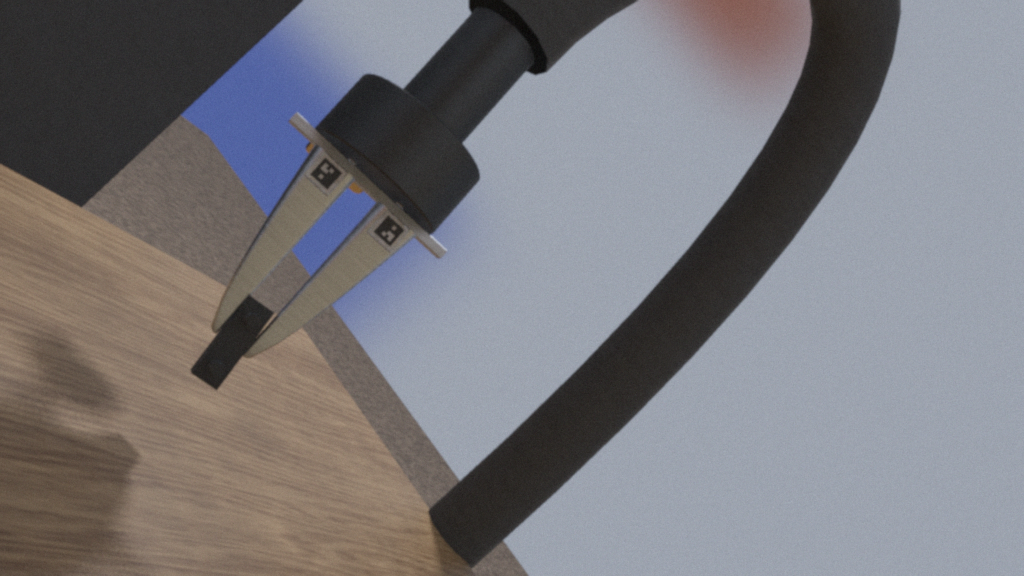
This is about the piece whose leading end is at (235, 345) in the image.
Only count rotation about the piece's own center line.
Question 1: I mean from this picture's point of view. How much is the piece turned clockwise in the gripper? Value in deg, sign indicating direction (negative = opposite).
-5

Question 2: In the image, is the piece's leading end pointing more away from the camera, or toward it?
Toward

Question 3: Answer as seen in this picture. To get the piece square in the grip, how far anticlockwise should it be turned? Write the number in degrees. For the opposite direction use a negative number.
-5
